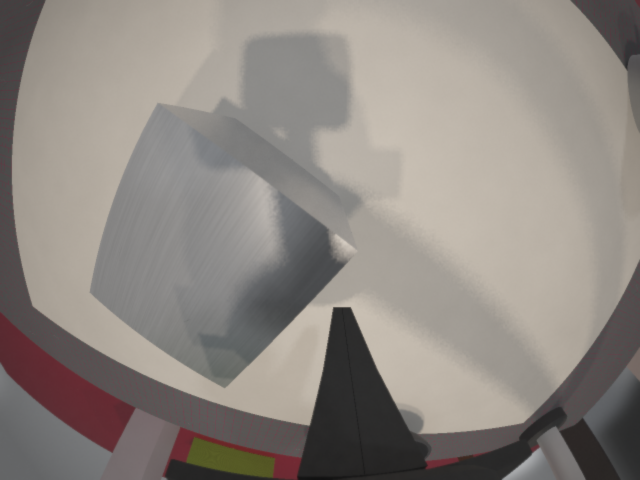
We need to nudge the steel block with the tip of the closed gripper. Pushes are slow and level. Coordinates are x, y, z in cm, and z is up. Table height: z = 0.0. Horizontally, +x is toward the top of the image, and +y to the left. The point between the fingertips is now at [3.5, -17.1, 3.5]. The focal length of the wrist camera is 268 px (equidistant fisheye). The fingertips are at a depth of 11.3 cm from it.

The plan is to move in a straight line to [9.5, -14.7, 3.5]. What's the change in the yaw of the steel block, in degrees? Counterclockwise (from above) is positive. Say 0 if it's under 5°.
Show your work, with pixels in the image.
The push goes from [340, 319] to [277, 180].
In the image, it goes mostly up.
The center of mass is at [222, 237].
The push's line passes right of the center of mass.
Pushing up, right of the center of mass, turns it counterclockwise.
Answer: 37
